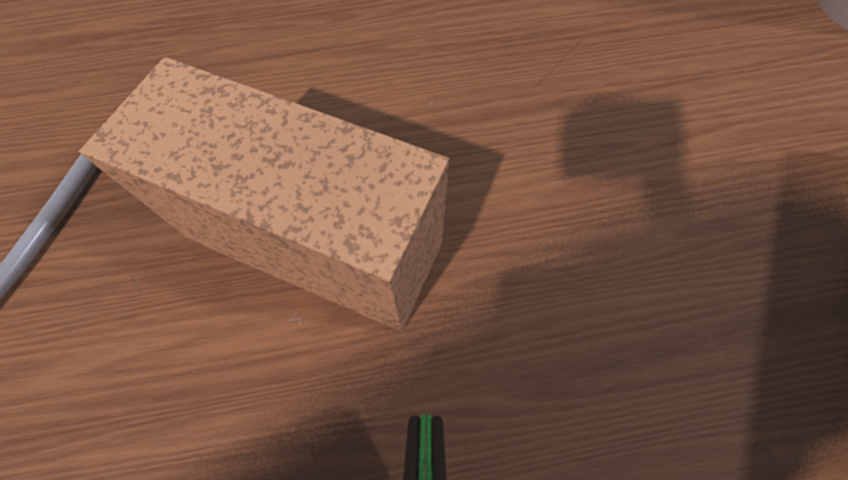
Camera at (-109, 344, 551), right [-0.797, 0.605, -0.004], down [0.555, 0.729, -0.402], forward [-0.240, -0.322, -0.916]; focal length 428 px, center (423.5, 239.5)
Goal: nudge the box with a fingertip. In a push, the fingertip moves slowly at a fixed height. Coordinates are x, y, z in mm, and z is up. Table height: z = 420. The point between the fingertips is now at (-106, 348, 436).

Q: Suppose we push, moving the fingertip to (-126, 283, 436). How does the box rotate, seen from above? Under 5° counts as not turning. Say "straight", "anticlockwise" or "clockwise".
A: anticlockwise

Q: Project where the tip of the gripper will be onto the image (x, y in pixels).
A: (348, 216)

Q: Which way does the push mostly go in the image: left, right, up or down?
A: up

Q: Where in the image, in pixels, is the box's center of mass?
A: (293, 206)

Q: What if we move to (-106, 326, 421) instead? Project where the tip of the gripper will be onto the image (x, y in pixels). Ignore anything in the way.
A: (379, 383)
